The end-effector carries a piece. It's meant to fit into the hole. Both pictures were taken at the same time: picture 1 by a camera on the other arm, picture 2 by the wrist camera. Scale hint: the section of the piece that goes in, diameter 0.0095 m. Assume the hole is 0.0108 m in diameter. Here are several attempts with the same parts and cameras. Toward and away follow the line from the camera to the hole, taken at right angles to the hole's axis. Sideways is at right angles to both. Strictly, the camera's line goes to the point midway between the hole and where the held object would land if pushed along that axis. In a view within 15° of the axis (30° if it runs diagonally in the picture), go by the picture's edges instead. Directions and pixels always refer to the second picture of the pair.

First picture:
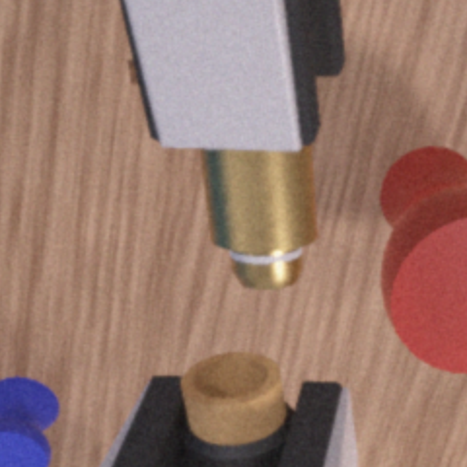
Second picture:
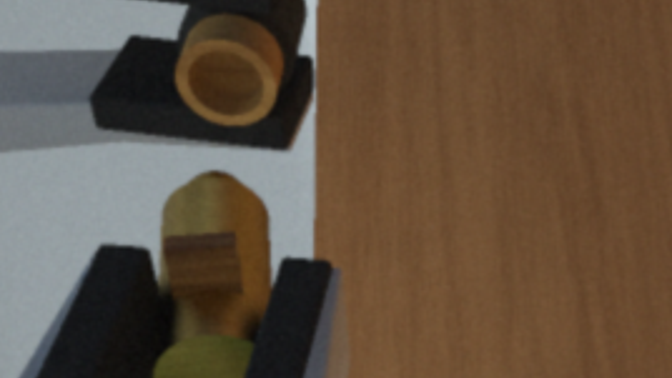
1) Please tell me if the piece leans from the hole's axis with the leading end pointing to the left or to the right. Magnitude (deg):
9° left

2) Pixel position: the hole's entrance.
x=226, y=83

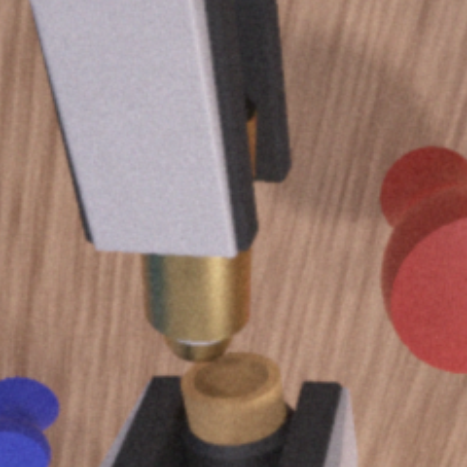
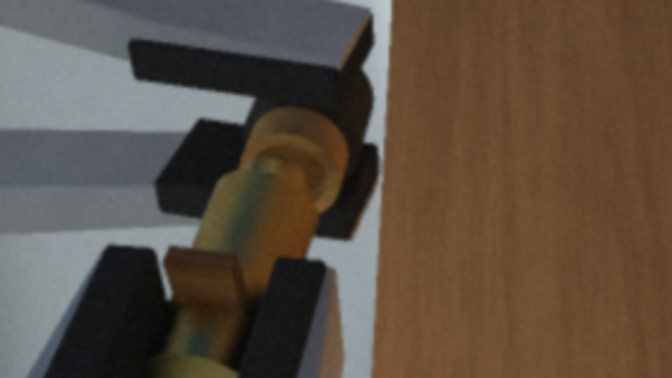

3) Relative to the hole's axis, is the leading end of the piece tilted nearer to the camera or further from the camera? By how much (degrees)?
11° nearer

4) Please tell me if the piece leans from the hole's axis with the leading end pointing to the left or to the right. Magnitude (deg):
0°

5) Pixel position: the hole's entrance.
x=289, y=176

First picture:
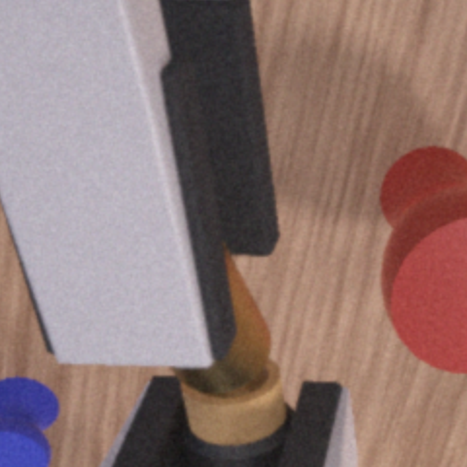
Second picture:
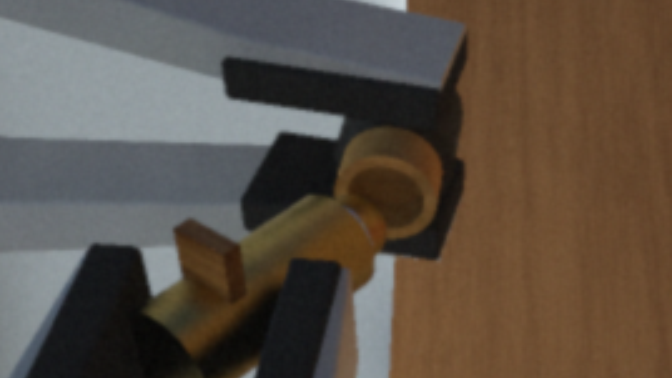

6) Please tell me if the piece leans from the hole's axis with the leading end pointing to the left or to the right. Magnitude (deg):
31° right

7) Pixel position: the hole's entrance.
x=385, y=198

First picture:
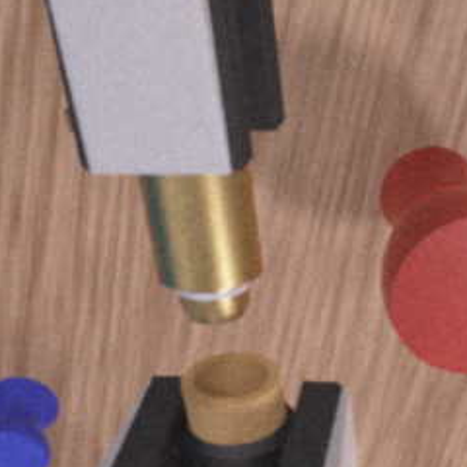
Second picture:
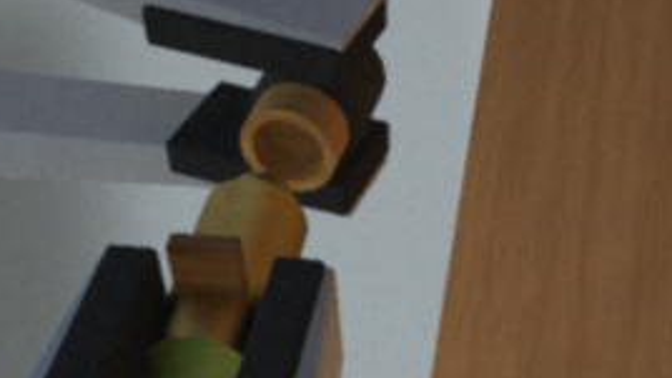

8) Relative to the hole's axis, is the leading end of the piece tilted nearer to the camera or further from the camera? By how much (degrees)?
4° further

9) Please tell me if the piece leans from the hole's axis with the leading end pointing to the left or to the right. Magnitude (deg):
6° left

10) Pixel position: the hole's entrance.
x=287, y=151

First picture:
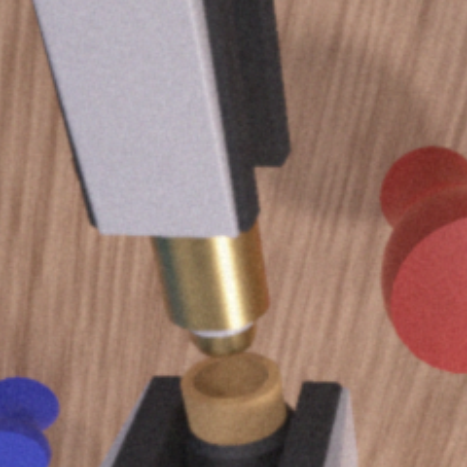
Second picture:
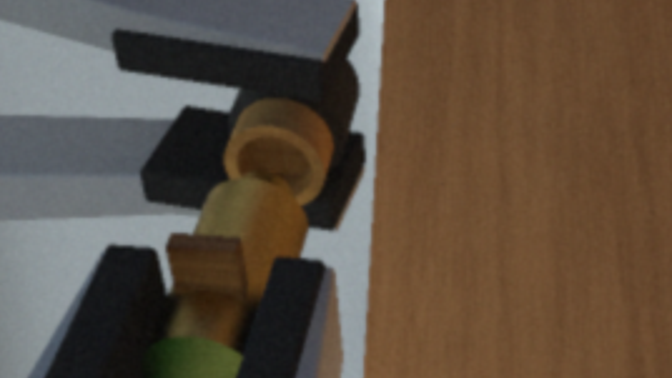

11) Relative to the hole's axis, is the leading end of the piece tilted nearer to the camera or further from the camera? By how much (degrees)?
0°

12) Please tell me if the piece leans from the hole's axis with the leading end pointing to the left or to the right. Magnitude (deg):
0°

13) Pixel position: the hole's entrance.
x=274, y=168

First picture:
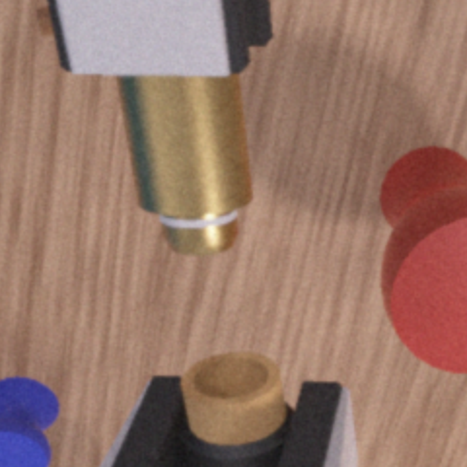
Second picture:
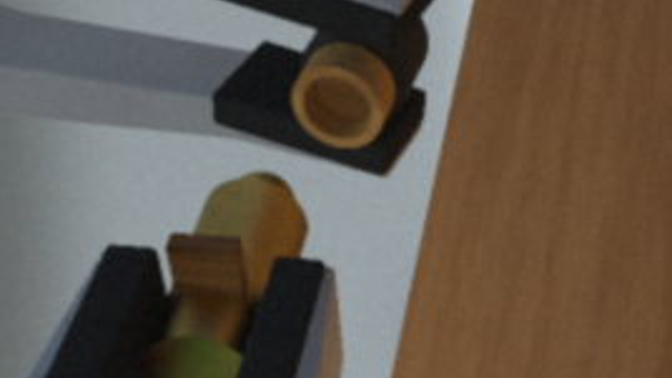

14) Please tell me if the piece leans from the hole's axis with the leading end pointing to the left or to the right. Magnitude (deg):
7° left

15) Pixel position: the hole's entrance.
x=337, y=108
